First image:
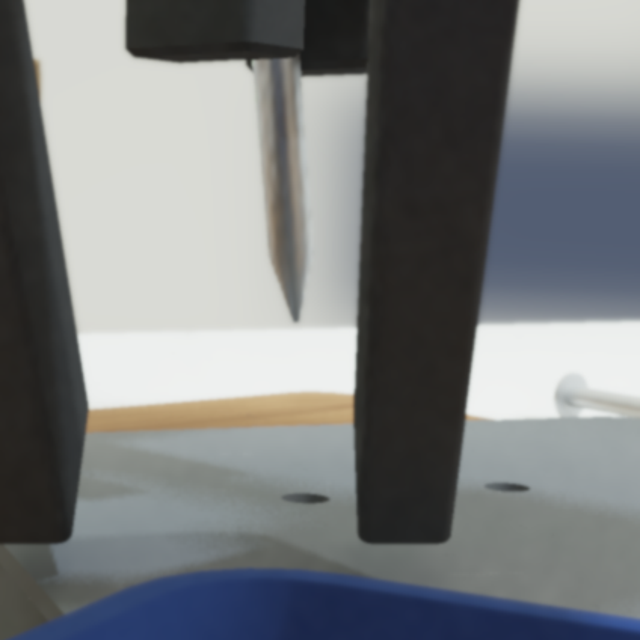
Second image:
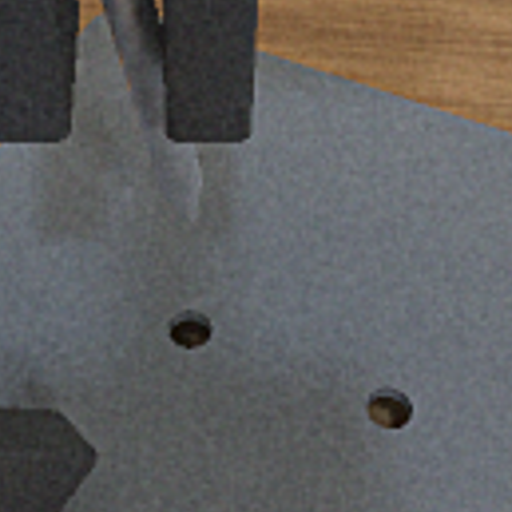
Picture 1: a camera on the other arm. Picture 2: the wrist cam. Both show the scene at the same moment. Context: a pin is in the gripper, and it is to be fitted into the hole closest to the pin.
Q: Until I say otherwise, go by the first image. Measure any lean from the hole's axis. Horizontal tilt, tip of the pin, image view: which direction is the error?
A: Right
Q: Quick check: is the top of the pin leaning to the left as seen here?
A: Yes.
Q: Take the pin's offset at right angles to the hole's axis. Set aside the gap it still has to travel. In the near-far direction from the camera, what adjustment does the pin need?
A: Move it nearer the camera.
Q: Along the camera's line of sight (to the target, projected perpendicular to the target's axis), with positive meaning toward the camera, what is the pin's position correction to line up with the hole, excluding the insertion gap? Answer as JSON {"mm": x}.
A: {"mm": 2.2}
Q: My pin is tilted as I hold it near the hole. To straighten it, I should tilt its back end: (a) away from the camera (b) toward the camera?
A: a
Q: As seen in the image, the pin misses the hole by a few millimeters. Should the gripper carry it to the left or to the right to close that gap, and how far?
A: To the right, 2.0 mm
